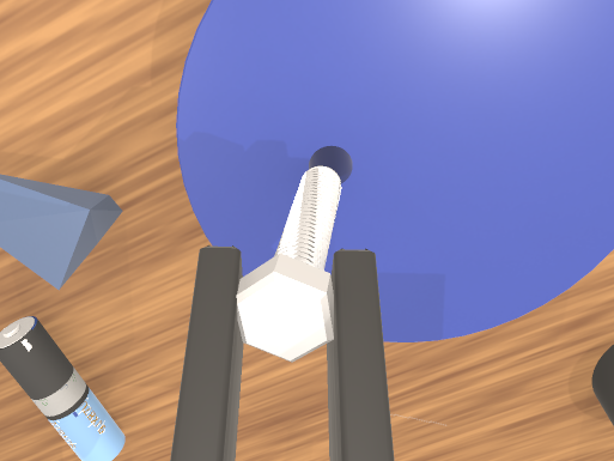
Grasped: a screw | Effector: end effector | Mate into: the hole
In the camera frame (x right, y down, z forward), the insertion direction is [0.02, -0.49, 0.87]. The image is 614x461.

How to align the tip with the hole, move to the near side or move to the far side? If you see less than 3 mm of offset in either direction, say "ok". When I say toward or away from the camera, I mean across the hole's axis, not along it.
ok
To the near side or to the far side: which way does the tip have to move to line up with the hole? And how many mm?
Near side, 2.3 mm
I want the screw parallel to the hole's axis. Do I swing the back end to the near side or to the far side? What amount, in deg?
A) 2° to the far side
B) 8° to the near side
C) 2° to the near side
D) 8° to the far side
A
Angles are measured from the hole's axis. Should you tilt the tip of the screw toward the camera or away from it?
toward
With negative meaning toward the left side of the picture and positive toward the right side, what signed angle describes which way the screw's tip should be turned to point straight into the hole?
-8°
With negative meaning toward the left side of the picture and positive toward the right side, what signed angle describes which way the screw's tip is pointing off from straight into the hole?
+8°
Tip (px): (321, 184)
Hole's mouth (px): (330, 166)
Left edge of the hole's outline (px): (308, 169)
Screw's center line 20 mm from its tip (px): (308, 231)
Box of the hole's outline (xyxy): [308, 145, 352, 186]
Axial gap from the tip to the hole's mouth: 2.6 mm
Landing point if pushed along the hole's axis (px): (321, 178)
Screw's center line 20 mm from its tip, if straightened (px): (325, 234)
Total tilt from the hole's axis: 9°
